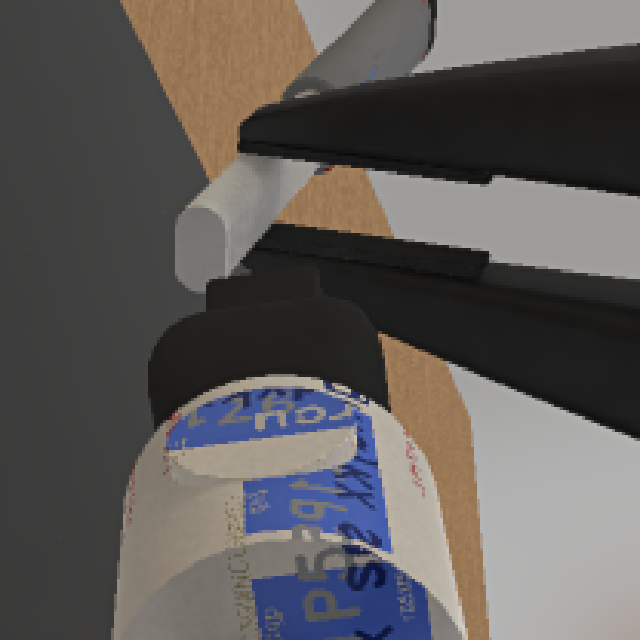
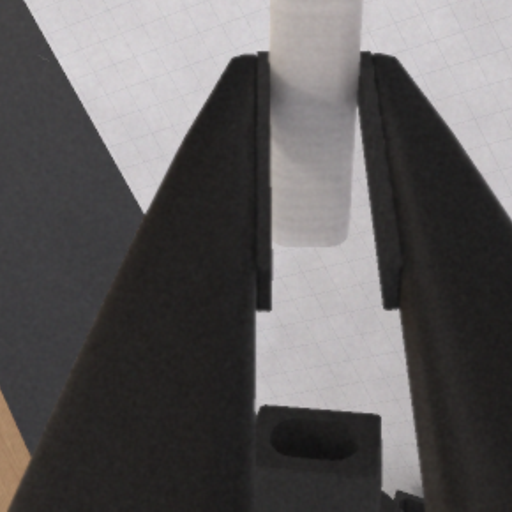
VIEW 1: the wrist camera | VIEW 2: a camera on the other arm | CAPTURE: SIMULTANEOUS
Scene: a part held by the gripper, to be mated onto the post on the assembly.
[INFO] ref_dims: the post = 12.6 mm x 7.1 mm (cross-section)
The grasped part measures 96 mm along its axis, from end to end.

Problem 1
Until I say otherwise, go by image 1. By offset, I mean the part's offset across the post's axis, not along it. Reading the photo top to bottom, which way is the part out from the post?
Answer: Toward the bottom
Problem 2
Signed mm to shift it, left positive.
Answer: 17 mm
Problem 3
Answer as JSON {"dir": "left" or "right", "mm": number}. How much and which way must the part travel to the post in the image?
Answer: {"dir": "left", "mm": 17}
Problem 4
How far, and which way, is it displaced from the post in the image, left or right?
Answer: 17 mm right
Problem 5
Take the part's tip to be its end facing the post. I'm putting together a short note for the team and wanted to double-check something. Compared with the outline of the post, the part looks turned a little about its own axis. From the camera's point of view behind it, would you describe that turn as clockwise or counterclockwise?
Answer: Counterclockwise
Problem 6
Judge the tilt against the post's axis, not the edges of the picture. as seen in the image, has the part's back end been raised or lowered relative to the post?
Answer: it's been lowered.
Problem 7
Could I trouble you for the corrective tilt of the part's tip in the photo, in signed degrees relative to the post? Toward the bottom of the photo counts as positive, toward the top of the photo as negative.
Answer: +2°
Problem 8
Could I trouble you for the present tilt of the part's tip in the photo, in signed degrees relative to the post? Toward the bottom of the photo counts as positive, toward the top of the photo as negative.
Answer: -2°
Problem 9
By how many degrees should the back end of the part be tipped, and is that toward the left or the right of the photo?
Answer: 17°, toward the left.
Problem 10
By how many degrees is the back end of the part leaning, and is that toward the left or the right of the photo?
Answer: 17°, toward the right.
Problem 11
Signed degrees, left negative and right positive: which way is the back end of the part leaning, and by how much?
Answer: +17°
